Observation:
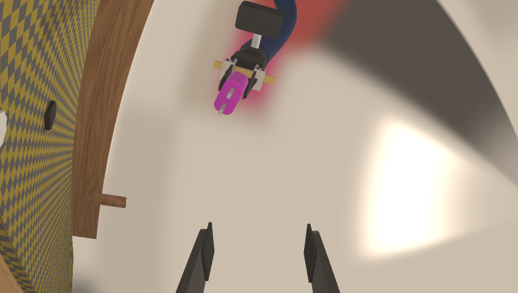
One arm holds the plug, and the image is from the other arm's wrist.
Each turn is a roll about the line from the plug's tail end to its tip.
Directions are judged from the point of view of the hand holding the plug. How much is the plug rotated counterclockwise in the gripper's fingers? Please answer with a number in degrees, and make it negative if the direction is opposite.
13

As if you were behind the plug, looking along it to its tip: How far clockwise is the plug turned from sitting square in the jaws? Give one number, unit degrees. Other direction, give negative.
-13

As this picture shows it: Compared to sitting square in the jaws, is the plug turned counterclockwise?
No

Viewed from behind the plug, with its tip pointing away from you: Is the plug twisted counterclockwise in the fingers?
Yes
